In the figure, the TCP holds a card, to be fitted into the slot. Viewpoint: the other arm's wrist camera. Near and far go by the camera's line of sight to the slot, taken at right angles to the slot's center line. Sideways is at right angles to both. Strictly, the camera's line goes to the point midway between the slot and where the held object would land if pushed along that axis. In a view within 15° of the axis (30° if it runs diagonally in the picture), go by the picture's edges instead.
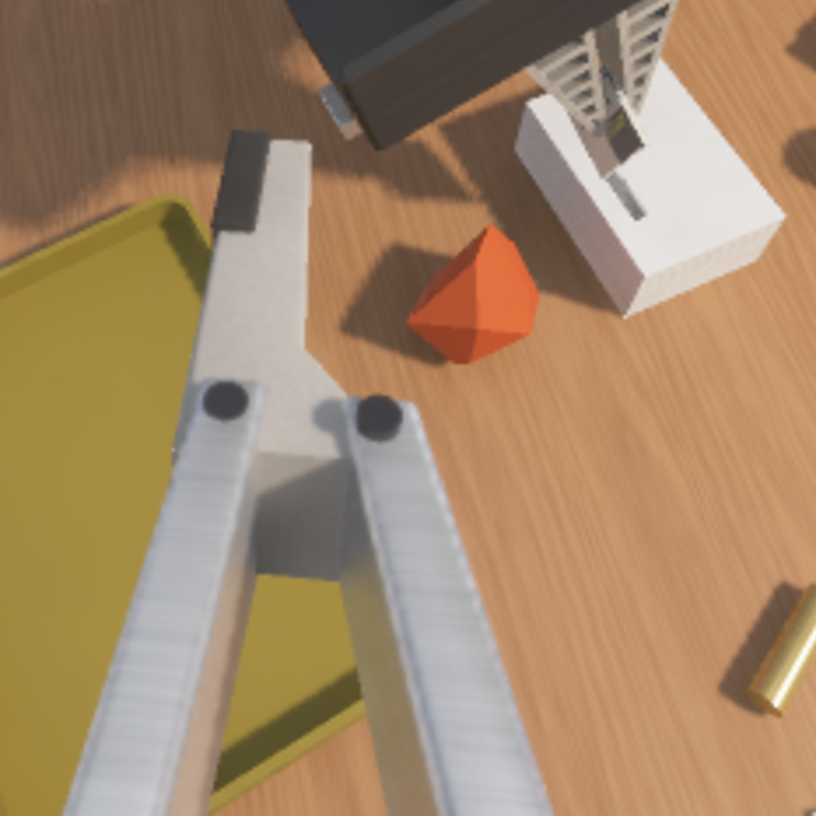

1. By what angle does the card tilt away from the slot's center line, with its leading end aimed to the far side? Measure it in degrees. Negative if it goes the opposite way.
11

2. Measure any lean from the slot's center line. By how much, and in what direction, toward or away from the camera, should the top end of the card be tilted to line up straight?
11° away from the camera

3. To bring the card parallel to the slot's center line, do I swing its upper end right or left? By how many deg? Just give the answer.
Left, 13 deg

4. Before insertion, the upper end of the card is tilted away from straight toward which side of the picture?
Right
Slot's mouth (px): (615, 181)
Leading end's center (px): (584, 141)
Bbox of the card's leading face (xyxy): [563, 104, 607, 179]
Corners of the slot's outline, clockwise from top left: (585, 149), (597, 145), (647, 214), (634, 219)
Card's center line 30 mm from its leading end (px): (623, 106)
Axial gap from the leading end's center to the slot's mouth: 10.6 mm
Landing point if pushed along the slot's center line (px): (578, 160)
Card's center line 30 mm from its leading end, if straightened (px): (605, 80)
